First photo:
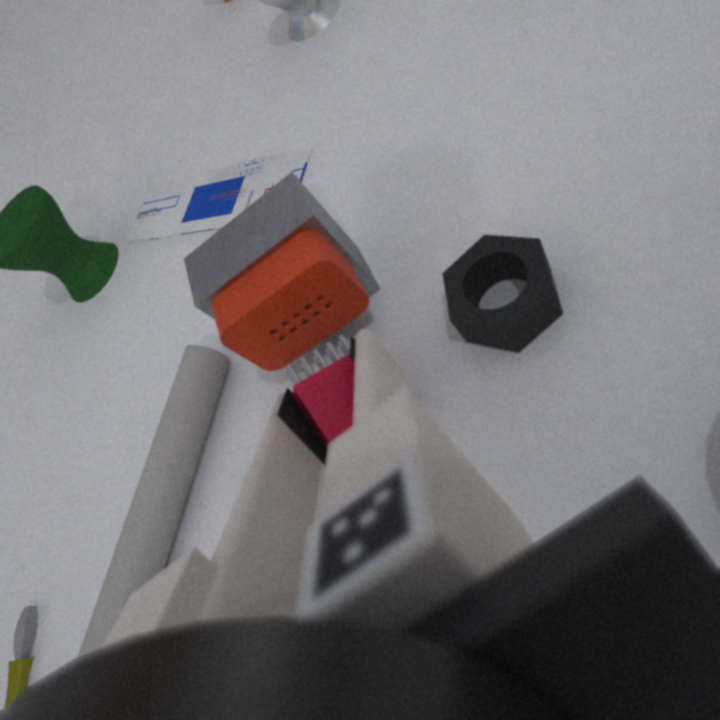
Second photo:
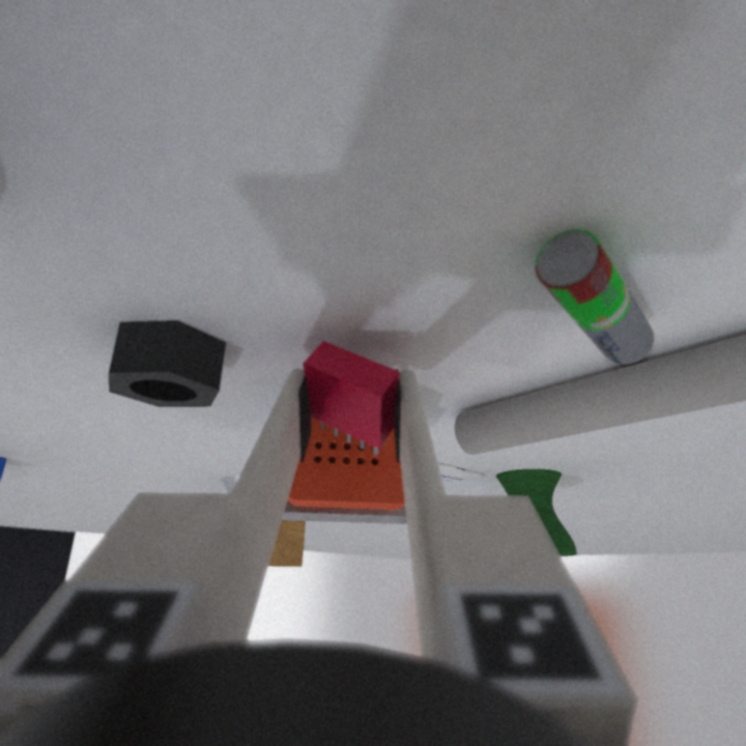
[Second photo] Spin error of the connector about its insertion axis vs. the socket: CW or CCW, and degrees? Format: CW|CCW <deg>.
CW 29

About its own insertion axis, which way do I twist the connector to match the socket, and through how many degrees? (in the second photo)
Counterclockwise, through 29 degrees.

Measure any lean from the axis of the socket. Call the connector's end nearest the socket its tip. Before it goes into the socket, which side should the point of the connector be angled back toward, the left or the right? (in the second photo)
It should be angled back toward the left.

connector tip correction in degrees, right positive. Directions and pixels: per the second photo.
-4

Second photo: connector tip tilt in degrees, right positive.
4

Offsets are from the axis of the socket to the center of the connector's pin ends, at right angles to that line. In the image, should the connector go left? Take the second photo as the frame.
Yes

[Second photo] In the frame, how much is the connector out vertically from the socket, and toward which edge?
3.2 mm, toward the top edge

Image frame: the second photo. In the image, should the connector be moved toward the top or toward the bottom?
Bottom

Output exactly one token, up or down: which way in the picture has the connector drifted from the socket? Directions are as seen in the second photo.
up

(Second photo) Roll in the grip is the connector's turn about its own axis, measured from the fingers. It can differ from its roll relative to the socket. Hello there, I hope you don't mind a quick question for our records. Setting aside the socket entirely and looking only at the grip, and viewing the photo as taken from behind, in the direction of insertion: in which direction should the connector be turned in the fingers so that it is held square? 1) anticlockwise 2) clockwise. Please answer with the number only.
1

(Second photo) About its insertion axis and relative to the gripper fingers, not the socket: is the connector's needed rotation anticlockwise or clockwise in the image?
anticlockwise

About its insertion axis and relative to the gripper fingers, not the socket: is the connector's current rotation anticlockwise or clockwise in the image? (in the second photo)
clockwise

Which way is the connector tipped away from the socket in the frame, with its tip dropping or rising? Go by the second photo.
dropping

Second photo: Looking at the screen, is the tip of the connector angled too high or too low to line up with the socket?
Too low
